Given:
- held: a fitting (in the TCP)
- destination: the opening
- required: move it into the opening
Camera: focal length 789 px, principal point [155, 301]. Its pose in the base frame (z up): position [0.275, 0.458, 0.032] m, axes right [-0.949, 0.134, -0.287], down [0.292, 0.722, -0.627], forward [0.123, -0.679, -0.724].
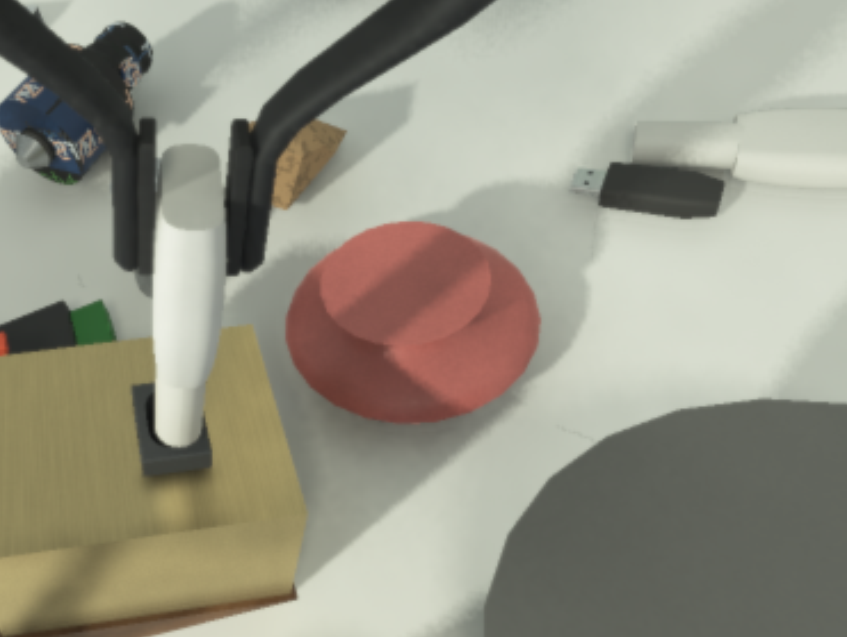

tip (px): [178, 418]
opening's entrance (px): [170, 416]
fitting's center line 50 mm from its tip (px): [191, 201]
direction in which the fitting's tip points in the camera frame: [-0.01, 0.68, 0.73]

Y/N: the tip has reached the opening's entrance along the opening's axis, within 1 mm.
yes
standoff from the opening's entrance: 0.3 mm
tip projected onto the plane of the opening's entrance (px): [178, 419]
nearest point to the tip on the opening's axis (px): [170, 415]

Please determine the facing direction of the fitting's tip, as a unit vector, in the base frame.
[0.30, -0.01, -0.95]

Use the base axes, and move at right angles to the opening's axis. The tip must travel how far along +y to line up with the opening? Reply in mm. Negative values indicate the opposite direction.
-0.7

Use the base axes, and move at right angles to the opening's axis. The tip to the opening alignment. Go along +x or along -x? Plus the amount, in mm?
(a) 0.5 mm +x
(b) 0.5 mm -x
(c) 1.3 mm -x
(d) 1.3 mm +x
d

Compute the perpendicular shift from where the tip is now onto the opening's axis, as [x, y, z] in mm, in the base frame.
[1.3, -0.7, 0.3]

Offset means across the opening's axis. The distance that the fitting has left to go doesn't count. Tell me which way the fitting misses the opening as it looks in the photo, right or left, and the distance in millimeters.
Right, 1.4 millimeters

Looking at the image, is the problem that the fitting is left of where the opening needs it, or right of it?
It's right of it.

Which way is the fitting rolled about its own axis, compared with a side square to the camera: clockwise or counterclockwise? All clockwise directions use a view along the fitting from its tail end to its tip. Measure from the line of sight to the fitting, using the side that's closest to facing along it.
counterclockwise

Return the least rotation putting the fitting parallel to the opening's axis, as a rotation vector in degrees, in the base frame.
[1, 3, 0]

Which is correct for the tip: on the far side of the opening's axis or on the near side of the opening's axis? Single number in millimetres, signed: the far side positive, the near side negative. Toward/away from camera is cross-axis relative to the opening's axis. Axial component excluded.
-0.5

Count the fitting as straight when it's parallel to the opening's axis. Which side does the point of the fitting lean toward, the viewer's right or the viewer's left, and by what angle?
The viewer's left, 3°

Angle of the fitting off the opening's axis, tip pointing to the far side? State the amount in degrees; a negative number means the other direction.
0

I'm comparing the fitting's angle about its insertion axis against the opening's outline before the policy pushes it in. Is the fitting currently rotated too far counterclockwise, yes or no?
No.

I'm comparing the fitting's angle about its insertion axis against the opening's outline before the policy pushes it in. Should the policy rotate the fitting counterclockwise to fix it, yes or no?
Yes.
